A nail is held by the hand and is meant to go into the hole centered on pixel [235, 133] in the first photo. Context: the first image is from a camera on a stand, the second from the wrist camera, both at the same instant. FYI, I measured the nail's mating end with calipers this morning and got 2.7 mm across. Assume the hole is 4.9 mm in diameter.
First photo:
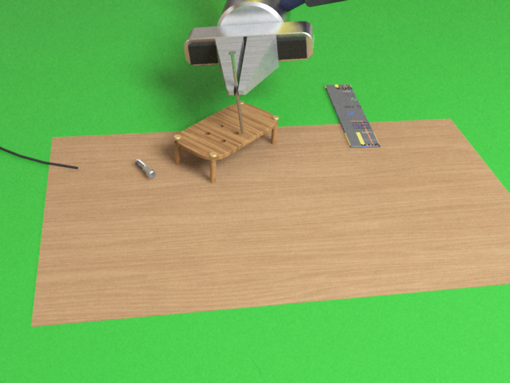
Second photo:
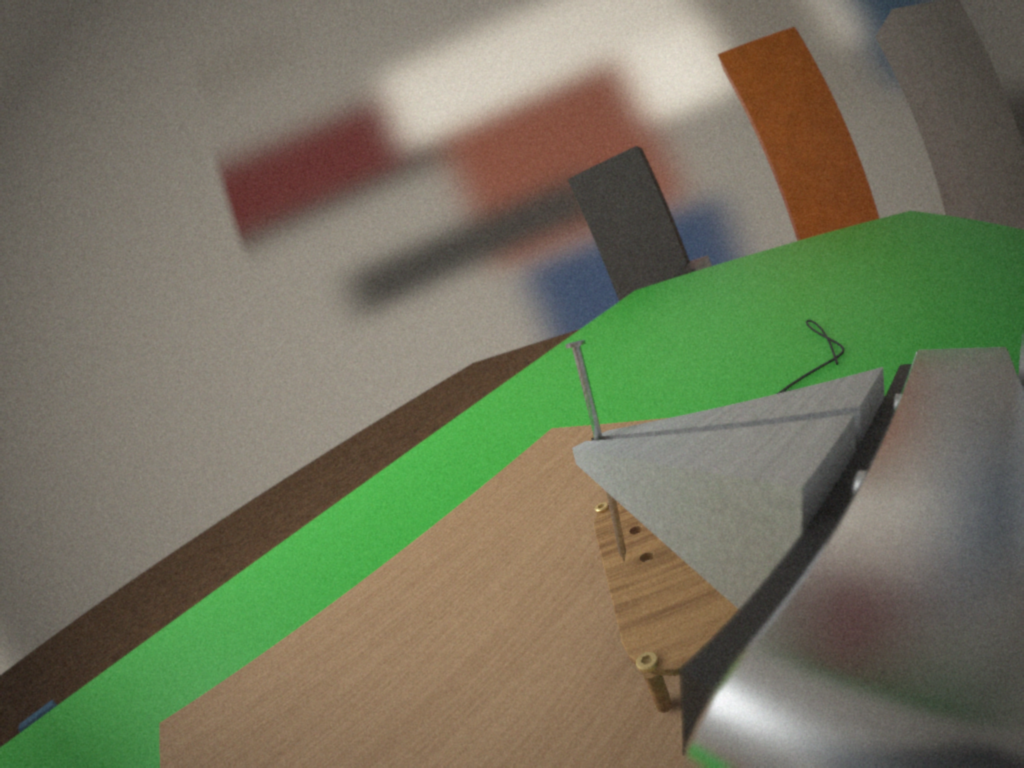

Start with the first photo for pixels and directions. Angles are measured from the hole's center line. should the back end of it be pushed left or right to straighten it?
right

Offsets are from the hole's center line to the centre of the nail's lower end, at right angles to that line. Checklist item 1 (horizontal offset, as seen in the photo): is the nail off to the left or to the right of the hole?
Right

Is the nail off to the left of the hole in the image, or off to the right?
It's off to the right.

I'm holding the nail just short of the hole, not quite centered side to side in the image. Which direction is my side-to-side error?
Rightward.

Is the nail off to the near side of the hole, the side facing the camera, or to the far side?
near

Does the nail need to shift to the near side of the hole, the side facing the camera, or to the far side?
far

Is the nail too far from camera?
No
